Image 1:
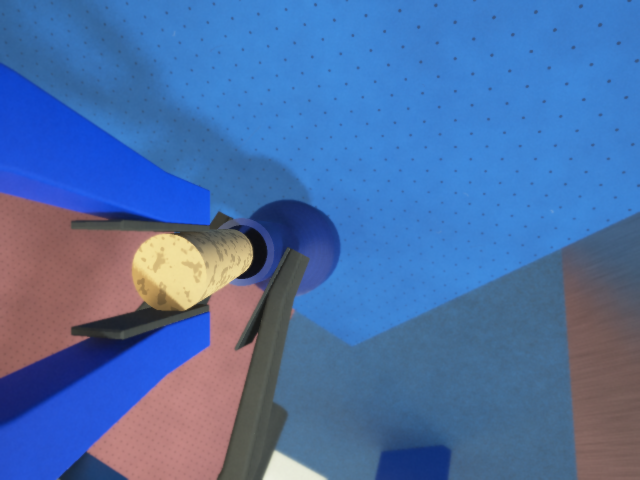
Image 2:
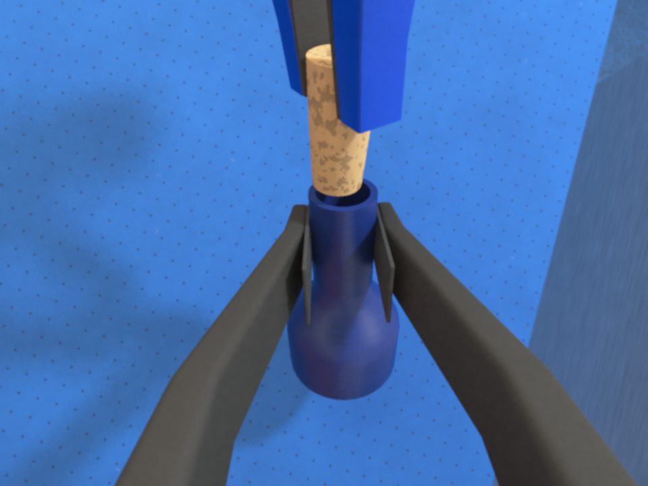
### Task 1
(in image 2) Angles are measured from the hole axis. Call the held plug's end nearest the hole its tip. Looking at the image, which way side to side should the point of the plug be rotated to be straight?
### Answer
Right
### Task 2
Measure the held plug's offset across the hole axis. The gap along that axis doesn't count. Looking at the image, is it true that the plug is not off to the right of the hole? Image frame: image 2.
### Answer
Yes
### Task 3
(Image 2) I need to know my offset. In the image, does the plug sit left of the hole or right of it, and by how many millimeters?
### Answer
Left of it, 2.1 mm
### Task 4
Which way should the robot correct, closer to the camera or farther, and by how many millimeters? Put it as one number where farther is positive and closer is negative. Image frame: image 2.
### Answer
+1.3 mm
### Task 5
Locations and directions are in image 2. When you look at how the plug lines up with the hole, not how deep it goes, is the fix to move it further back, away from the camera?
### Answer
Yes
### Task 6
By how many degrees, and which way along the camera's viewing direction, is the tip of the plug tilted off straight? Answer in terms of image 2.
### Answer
5° away from the camera
